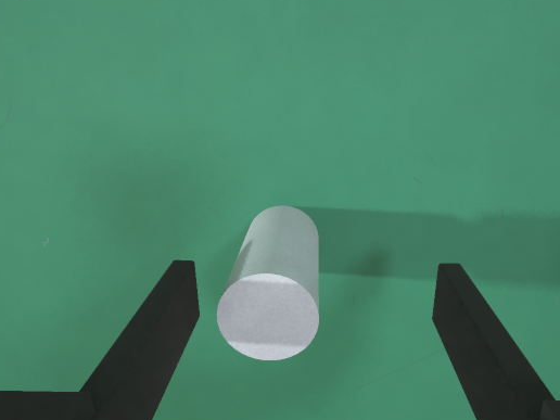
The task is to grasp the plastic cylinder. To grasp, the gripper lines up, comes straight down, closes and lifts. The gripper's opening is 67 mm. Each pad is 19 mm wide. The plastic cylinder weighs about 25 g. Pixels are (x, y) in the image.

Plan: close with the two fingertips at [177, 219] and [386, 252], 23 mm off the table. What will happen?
It's held firmly, and lifts cleanly.
